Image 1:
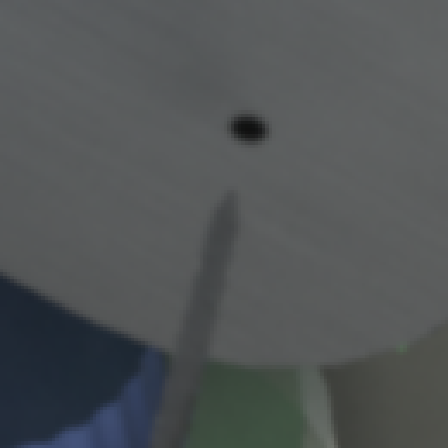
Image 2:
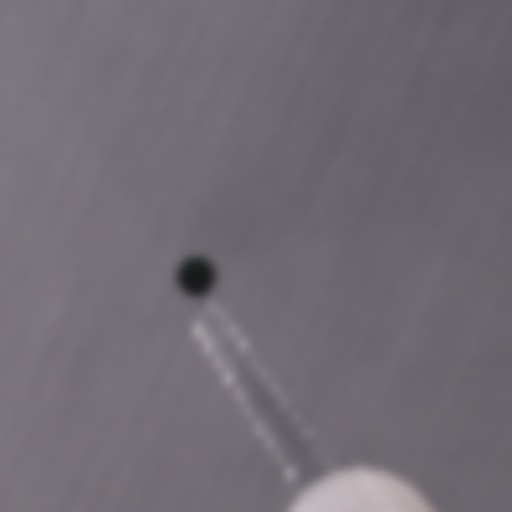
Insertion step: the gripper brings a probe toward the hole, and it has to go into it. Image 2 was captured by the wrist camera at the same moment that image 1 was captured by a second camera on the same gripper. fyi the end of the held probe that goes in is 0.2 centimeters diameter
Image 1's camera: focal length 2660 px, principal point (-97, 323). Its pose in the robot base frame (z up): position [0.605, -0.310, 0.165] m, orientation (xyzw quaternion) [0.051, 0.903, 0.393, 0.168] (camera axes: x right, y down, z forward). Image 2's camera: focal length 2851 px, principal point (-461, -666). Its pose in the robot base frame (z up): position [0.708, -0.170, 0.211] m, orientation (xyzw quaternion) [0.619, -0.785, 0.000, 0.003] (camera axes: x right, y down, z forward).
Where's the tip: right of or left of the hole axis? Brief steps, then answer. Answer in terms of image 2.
Tip at (196, 301), hole at (196, 276)
Gap along the axis ≈ 4.6 mm
Pushed straight in, it lands at (178, 275)
Its miss has a component of 18.1 px left
Scale that way ≈ 16.79 px/mm
Offset = 18.1 / 16.79 = 1.1 mm
So: left
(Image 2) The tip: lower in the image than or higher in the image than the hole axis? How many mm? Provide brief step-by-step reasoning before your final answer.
Tip at (196, 301), hole at (196, 276)
Gap along the axis ≈ 4.6 mm
Pushed straight in, it lands at (178, 275)
Its miss has a component of 1.3 px up in the image
Scale that way ≈ 16.78 px/mm
Offset = 1.3 / 16.78 = 0.1 mm
So: higher, 0.1 mm
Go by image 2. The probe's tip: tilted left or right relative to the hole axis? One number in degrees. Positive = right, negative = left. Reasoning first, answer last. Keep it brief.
Tip at (196, 301)
20 mm back along its center line: (288, 439)
If it were straight, that would be at (288, 436)
The difference has a component of 0.1 px right
At about 19.63 px/mm, that's 0.1 / 19.63 = 0.0 mm
Its tail end leans asin(0.0 / 20) = 0° that way
So: 0
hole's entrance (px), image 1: (248, 129)
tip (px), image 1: (232, 190)
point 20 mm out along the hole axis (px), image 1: (187, 359)
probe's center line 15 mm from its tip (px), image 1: (188, 365)
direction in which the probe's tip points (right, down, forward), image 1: [0.26, -0.73, 0.64]
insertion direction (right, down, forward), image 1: [0.26, -0.73, 0.63]
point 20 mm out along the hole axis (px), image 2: (285, 404)
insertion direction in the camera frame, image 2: [0.00, 0.00, 1.00]
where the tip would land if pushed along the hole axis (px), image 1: (245, 140)
